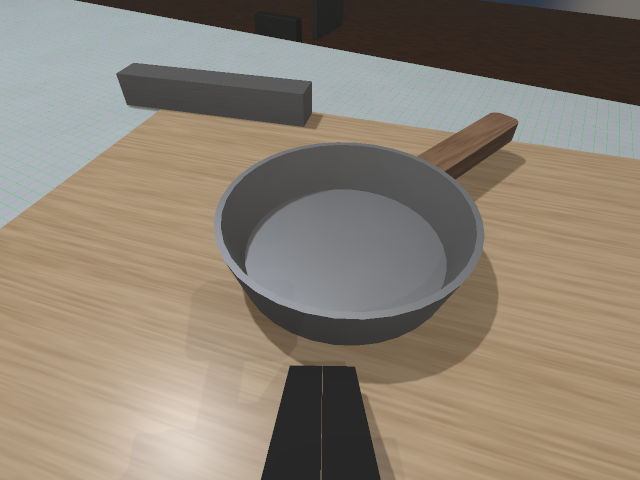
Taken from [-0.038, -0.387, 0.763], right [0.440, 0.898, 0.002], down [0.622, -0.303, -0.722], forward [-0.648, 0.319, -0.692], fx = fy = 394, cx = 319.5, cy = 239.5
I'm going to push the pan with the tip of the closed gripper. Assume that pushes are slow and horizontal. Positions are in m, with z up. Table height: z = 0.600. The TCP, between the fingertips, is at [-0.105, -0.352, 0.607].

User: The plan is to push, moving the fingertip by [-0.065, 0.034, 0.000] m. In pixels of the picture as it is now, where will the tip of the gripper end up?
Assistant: [325, 258]

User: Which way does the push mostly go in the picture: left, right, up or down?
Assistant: up

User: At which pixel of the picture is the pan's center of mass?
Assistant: [356, 233]

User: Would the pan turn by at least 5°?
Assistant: Yes.

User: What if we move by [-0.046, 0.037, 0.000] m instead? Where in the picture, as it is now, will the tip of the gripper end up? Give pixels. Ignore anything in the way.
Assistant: [346, 279]

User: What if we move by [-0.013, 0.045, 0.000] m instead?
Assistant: [395, 323]
